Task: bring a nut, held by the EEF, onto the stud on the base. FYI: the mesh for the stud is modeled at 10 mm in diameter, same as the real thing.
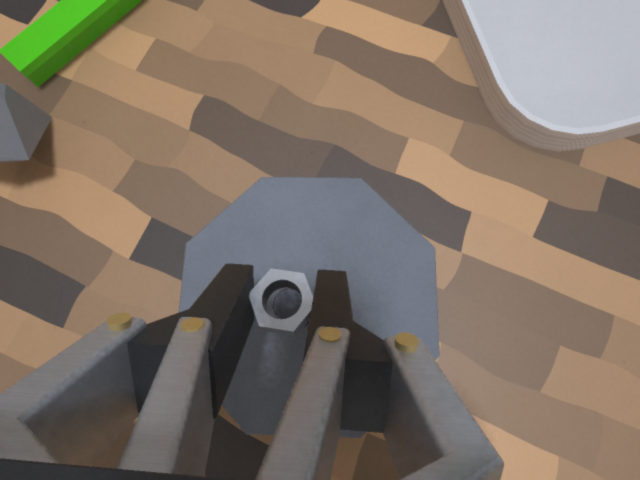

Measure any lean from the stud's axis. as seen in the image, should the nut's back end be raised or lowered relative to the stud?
it should be lowered.
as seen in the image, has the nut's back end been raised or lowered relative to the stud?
it's been raised.
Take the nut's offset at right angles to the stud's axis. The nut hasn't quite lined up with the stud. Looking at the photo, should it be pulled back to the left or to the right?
It should be pulled back to the right.
